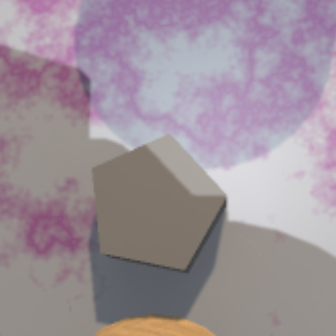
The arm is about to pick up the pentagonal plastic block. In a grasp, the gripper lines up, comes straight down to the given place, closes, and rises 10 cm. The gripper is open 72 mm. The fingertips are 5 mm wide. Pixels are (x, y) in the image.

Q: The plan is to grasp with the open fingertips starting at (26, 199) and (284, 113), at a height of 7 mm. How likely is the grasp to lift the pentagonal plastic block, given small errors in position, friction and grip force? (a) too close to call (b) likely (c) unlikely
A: b
